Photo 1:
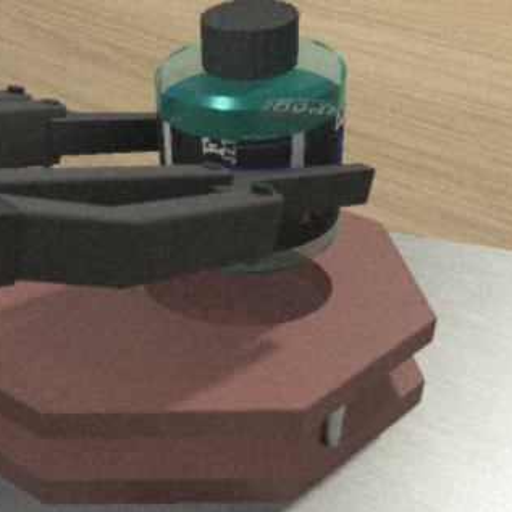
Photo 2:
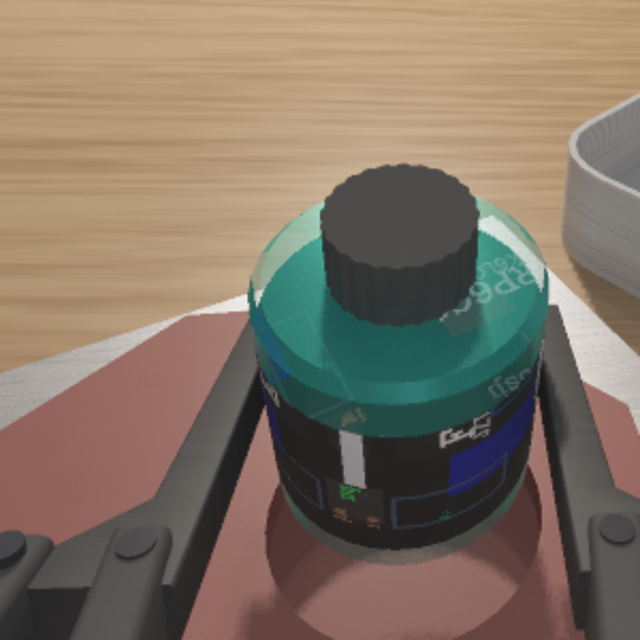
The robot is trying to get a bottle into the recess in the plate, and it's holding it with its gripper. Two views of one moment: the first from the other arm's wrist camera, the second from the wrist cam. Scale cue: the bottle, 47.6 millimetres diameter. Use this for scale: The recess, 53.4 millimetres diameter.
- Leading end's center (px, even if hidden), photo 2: (406, 445)
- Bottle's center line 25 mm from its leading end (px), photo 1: (250, 148)
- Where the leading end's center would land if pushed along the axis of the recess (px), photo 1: (247, 274)
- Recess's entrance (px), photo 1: (236, 279)
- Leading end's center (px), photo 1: (250, 232)
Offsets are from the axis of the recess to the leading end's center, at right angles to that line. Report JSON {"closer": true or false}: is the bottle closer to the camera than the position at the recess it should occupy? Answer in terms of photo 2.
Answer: {"closer": false}
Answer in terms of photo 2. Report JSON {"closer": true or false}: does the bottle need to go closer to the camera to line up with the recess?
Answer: {"closer": true}
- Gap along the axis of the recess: 13 mm
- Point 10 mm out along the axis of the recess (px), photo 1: (238, 247)
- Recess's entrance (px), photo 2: (406, 509)
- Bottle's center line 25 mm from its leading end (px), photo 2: (404, 361)
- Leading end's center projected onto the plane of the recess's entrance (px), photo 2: (407, 490)
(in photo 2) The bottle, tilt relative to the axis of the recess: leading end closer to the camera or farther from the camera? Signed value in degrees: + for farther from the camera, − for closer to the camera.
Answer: 7
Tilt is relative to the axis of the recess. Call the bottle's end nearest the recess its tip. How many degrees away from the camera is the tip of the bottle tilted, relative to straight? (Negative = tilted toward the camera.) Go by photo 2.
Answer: 7°
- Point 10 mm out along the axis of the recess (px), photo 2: (405, 474)
